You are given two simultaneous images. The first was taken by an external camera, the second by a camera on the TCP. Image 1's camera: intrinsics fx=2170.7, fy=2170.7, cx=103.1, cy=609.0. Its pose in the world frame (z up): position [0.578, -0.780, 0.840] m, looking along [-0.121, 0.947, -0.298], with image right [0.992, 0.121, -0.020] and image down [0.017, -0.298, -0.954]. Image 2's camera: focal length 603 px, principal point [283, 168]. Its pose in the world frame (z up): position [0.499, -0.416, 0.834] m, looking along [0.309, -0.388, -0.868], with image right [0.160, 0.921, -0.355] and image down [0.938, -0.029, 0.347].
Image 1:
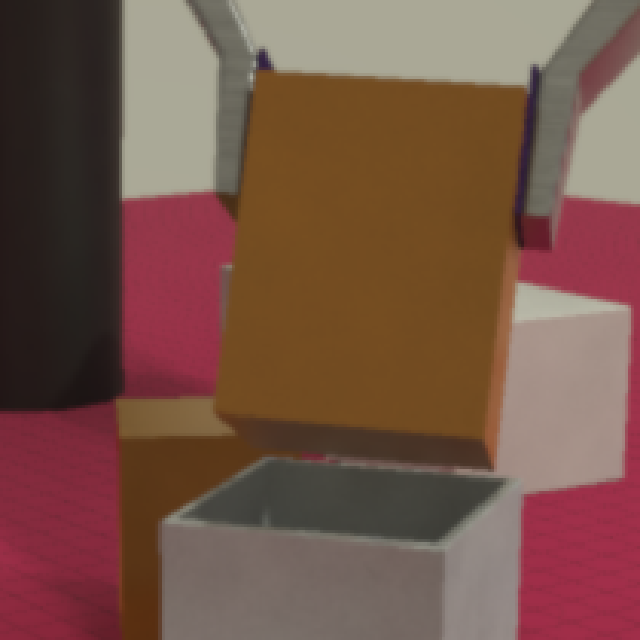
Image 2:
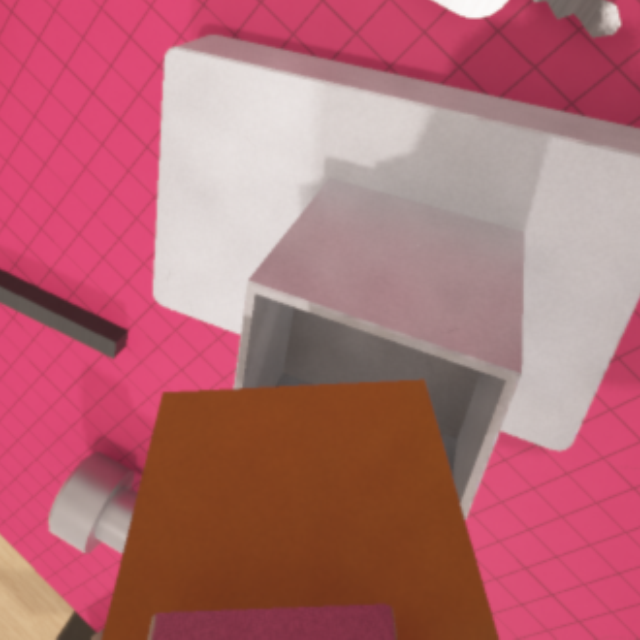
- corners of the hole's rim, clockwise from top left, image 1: [175, 518], [270, 459], [509, 479], [436, 543]
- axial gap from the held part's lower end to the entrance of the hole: 10.2 mm
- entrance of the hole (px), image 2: [350, 428]

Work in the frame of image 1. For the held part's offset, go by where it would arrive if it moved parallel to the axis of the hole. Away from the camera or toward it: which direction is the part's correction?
Away from the camera.

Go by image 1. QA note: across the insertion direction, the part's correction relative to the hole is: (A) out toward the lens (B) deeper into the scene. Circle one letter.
B
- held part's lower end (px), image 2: [299, 477]
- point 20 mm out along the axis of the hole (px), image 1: [348, 372]
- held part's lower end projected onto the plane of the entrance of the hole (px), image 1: [358, 508]
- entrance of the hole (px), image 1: [347, 498]
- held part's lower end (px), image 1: [359, 443]
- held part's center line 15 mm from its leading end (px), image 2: [302, 571]
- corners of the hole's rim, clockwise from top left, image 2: [254, 293], [506, 380], [441, 555], [231, 464]
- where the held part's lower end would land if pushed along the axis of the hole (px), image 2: [318, 431]

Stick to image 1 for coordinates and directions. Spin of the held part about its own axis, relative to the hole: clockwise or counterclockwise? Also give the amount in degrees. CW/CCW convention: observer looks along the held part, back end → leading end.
counterclockwise, 11°
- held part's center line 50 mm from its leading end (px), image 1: [399, 121]

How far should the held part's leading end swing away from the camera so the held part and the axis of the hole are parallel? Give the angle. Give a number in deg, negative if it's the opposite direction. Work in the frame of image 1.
20

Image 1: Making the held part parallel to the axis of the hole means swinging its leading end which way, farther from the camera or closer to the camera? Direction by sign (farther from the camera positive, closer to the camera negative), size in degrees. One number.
20
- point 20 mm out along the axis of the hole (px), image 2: [314, 528]

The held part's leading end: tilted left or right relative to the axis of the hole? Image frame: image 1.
left
